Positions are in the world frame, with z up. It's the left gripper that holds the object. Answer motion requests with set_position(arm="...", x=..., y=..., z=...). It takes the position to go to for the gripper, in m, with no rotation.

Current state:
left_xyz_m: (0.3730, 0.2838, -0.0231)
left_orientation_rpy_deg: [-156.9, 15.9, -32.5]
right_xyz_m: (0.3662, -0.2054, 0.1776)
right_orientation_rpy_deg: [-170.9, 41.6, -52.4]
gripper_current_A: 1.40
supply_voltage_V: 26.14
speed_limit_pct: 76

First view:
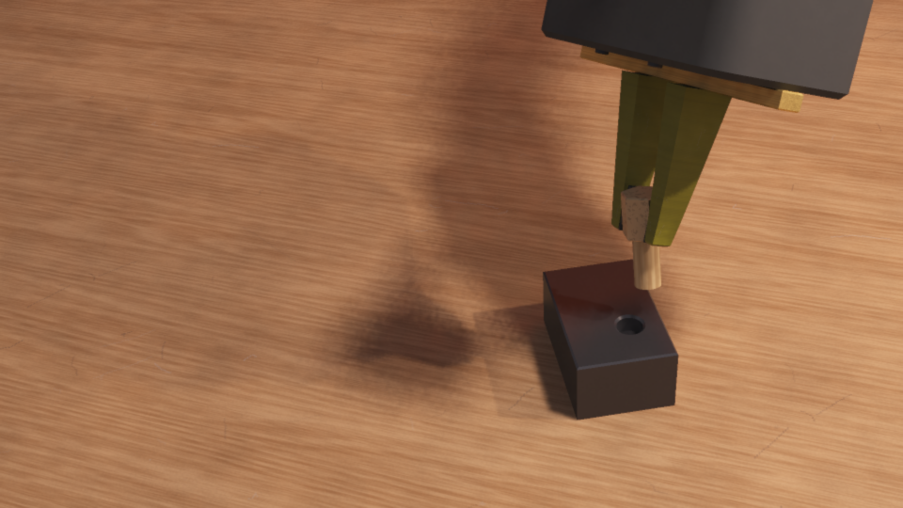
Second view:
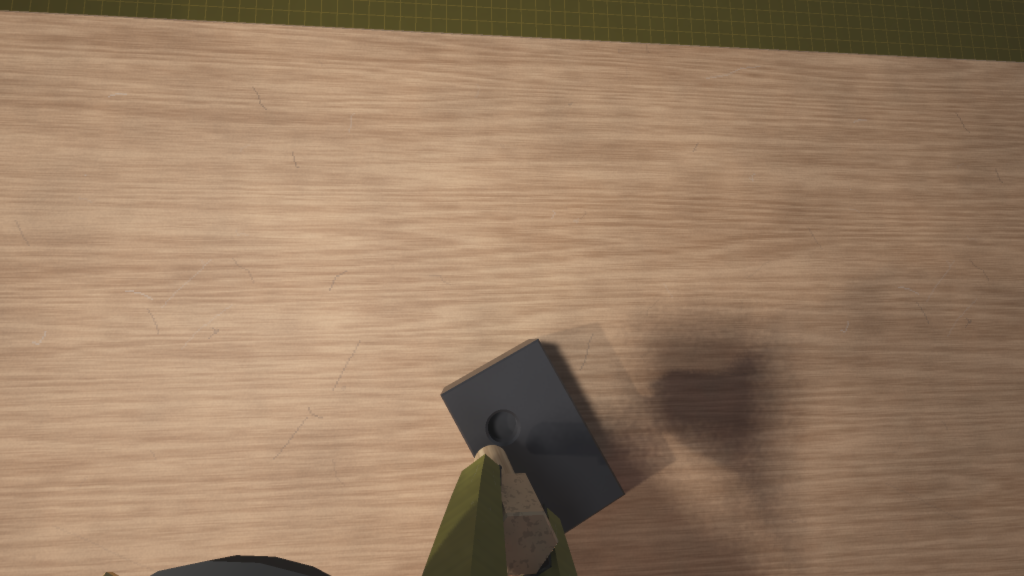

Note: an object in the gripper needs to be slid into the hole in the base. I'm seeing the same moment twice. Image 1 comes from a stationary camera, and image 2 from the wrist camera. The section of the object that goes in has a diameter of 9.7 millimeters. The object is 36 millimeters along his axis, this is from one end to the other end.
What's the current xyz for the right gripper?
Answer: (0.3662, -0.2054, 0.1776)
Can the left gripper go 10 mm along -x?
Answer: set_position(arm="left", x=0.3630, y=0.2838, z=-0.0231)
